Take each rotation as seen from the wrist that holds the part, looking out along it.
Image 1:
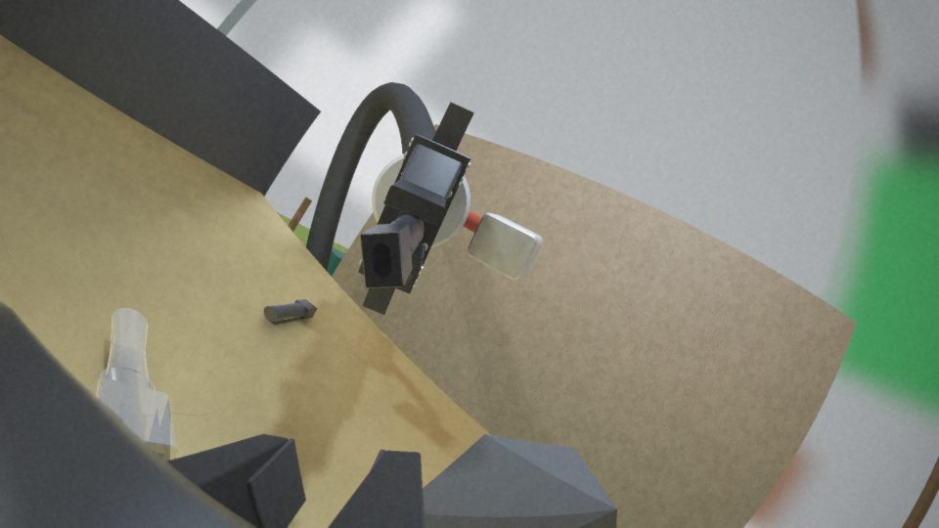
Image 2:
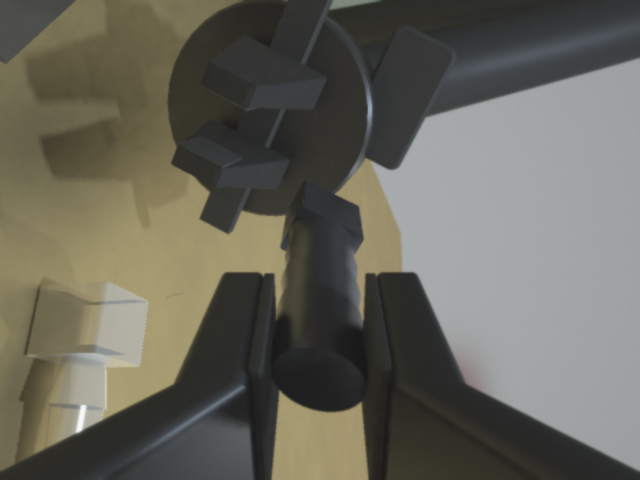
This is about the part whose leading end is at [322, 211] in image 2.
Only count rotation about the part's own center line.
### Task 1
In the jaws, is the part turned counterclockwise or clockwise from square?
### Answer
Clockwise
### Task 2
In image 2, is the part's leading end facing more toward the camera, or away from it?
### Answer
Away
